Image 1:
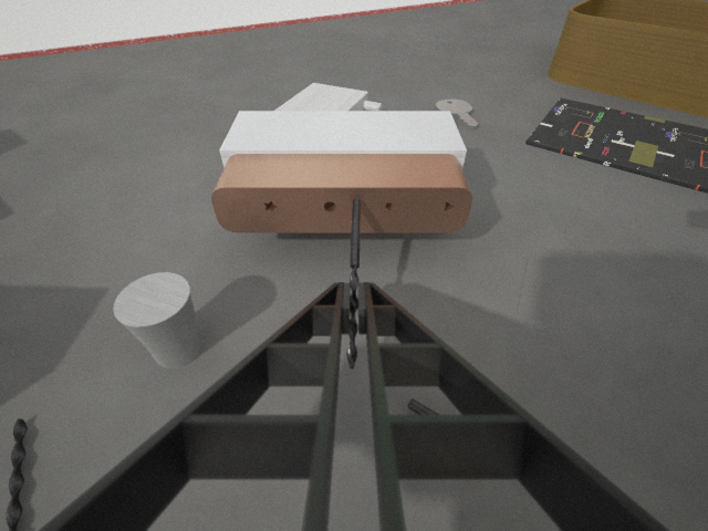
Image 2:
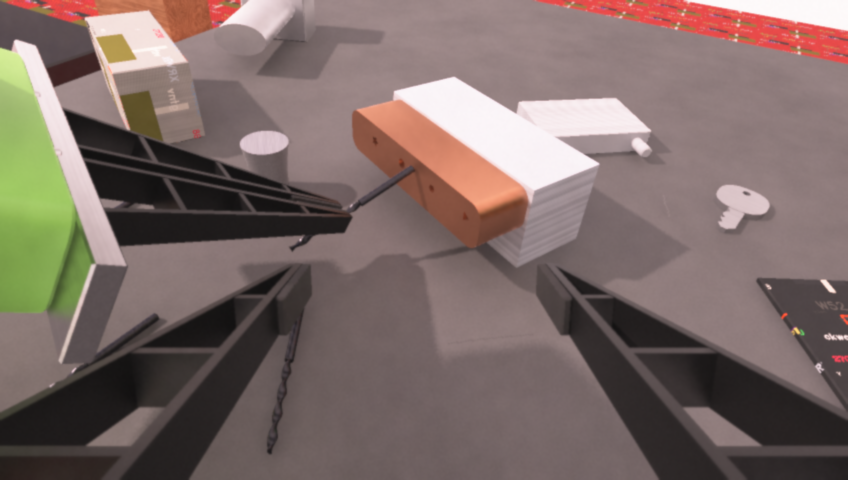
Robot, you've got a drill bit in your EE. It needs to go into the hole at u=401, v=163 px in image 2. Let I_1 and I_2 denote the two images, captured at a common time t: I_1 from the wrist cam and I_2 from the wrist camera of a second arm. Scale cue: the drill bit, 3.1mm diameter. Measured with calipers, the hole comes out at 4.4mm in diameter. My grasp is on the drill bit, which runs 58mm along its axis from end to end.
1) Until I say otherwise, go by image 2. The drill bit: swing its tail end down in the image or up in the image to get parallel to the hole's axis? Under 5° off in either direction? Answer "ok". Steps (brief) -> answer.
Leading end at (413, 168)
50 mm back along its center line: (308, 237)
If it were straight, that would be at (298, 205)
The difference has a component of 34.9 px down in the image
At about 2.71 px/mm, that's 34.9 / 2.71 = 12.9 mm
Its tail end leans asin(12.9 / 50) = 15° that way, so its leading end points up in the image
=> up

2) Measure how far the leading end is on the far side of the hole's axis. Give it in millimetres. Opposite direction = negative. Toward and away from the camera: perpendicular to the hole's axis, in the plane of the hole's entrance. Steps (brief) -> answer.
Image 2: leading end at (413, 168), hole at (401, 163)
Image 1: leading end at (356, 200), hole at (329, 206)
Let g be the gap along the axis, d the offset away from image 2's camera, and s the offset downward in image 2
s ≈ 3.1 mm
In image 2 it looks -3.8 mm out along the axis: 0.88 g + 0.48 d = -3.8
In image 1 it looks 9.2 mm across the axis (right is positive): -0.73 d + 0.69 s = 9.2
Solving: g = 1.0 mm, d = -9.7 mm
=> -9.7

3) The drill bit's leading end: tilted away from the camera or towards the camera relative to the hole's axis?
towards

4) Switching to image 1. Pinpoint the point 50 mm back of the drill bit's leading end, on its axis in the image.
(352, 340)

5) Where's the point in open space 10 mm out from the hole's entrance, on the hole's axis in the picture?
(328, 224)

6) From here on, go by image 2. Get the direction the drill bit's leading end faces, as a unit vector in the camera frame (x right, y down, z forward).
[0.80, -0.56, 0.21]

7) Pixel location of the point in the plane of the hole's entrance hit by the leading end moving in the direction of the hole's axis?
(415, 167)

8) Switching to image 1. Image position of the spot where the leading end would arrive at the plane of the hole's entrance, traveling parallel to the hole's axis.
(356, 198)

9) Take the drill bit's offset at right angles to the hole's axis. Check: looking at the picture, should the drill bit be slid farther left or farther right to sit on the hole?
Farther left

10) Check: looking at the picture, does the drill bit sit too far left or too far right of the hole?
Too far right
